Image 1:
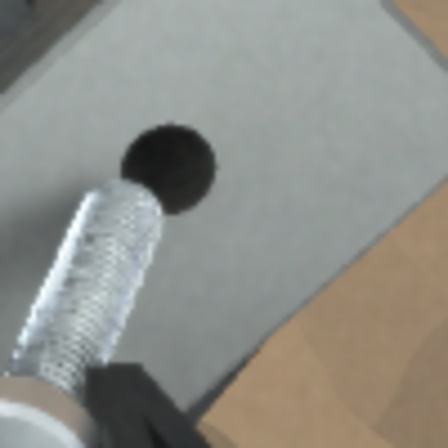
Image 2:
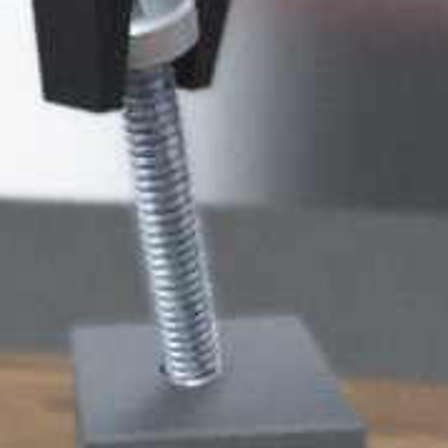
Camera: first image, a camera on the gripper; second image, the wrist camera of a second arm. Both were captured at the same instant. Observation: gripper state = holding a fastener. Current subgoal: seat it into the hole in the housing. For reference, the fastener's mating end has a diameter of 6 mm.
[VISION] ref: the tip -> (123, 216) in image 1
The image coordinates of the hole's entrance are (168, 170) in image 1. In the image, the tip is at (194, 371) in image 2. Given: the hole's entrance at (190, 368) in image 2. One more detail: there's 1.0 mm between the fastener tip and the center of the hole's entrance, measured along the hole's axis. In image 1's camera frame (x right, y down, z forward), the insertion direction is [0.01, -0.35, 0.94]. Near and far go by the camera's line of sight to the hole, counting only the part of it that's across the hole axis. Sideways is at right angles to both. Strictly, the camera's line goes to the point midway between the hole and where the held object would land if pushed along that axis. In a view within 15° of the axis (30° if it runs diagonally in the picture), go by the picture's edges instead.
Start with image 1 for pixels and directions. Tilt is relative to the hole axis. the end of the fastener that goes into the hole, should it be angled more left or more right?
left
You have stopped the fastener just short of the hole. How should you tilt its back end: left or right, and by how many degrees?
Right, 19°
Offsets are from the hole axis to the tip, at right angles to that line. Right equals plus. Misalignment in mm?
-4.3 mm
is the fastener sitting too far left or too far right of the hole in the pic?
too far left
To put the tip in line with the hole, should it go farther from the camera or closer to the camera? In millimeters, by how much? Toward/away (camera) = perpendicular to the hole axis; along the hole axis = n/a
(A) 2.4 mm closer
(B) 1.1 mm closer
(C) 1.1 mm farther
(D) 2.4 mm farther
B
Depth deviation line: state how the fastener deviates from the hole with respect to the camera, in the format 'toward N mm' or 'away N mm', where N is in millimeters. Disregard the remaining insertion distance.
away 1.1 mm
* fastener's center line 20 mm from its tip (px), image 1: (71, 335)
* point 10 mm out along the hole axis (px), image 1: (193, 214)
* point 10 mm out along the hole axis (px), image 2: (189, 278)
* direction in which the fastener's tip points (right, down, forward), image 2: [0.21, 0.77, 0.60]
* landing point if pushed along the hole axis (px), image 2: (194, 380)
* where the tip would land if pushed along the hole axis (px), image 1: (120, 211)
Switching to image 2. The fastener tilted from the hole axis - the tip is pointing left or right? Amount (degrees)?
7 degrees right
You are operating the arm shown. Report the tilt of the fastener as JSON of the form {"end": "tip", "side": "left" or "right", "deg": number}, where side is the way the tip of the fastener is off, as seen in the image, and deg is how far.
{"end": "tip", "side": "right", "deg": 7}
